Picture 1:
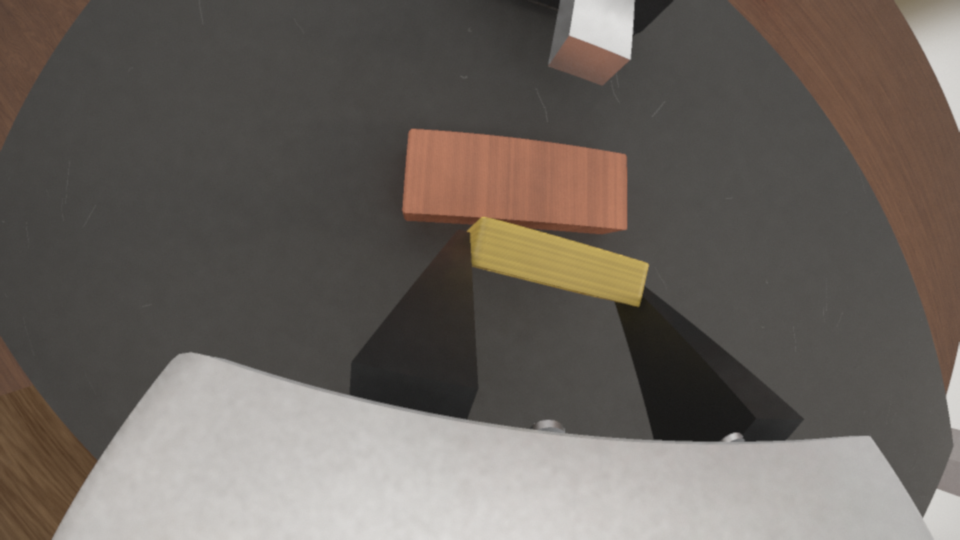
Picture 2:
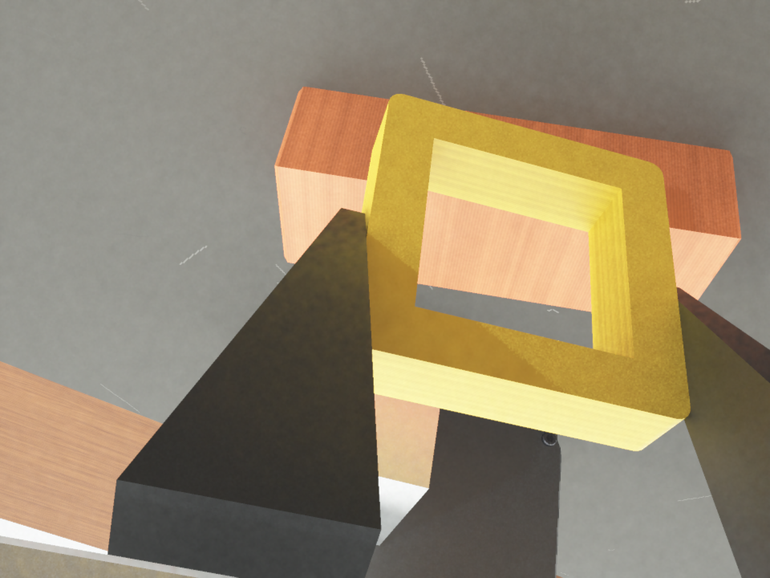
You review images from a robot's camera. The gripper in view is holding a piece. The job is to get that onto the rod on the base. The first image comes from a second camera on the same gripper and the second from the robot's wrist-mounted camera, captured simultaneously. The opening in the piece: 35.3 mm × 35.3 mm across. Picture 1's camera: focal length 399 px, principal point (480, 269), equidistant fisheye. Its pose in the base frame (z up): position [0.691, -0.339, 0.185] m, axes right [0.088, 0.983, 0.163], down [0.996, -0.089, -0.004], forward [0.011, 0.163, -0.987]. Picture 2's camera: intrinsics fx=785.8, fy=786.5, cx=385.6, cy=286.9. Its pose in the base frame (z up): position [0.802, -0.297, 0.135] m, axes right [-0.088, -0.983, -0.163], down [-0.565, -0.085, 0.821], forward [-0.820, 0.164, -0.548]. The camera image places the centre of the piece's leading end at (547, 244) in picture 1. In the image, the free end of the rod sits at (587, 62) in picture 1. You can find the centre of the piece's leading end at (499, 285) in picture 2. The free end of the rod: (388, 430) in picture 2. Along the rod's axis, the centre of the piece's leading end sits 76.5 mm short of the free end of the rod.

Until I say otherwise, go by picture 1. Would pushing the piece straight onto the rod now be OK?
Not yet. Twist the piece 2° clockwise, as seen from its rear end. Then slide it straight on.
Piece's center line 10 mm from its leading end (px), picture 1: (540, 273)
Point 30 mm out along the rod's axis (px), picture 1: (577, 126)
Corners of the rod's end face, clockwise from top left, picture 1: (569, 35), (630, 59), (602, 85), (547, 66)
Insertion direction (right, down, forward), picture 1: [0.21, -0.98, 0.04]
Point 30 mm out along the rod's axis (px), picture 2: (416, 382)
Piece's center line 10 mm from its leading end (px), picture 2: (520, 253)
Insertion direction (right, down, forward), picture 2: [-0.21, 0.51, 0.83]
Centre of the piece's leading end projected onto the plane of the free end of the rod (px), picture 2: (400, 437)
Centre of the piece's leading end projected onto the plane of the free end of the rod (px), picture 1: (580, 58)
